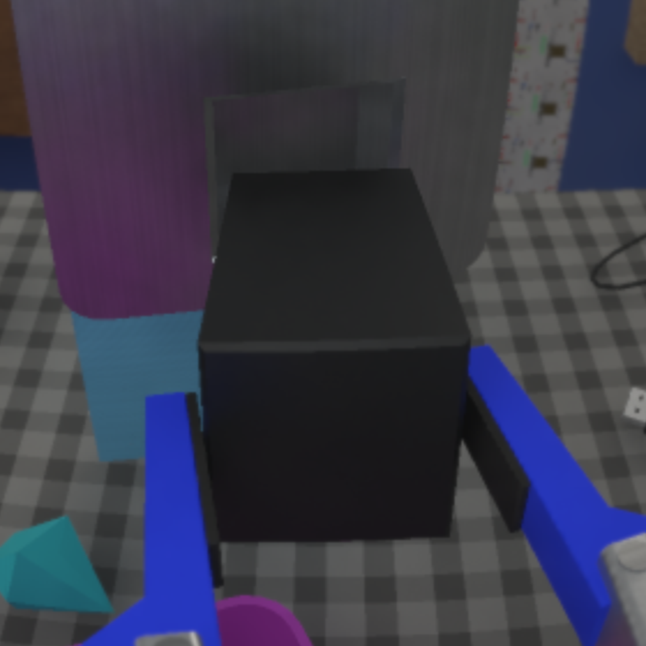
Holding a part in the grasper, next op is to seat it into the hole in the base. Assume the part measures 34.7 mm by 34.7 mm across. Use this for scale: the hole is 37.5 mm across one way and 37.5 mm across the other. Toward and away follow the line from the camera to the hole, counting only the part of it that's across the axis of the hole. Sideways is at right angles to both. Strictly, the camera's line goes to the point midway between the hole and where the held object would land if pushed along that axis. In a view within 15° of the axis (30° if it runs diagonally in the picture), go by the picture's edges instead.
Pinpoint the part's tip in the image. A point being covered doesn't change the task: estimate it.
(322, 250)

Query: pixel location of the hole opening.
(305, 174)

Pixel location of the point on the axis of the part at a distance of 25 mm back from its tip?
(326, 309)

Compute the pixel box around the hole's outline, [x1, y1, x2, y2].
[213, 87, 396, 253]

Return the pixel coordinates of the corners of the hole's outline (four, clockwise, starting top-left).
(213, 105), (396, 87), (385, 233), (220, 253)

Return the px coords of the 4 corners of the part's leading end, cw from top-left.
(237, 176), (405, 171), (401, 319), (244, 323)

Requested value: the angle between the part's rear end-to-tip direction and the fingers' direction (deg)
13

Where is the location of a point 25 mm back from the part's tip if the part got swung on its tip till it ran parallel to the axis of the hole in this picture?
(353, 335)

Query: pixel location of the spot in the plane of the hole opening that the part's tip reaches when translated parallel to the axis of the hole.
(306, 204)

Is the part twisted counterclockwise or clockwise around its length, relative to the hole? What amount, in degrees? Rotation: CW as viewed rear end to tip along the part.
0°

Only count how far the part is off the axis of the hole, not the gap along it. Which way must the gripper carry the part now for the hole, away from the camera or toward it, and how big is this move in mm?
Toward the camera, 7.6 mm.

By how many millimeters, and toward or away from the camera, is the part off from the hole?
7.6 mm away from the camera.

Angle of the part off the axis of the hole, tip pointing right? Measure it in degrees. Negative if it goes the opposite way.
6

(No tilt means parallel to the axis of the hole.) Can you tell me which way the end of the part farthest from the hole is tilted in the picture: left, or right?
Left

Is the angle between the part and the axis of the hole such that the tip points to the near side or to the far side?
far side

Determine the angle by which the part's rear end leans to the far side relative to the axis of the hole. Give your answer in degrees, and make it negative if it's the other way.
-18

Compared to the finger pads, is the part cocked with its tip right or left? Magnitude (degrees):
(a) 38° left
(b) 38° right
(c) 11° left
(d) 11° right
d
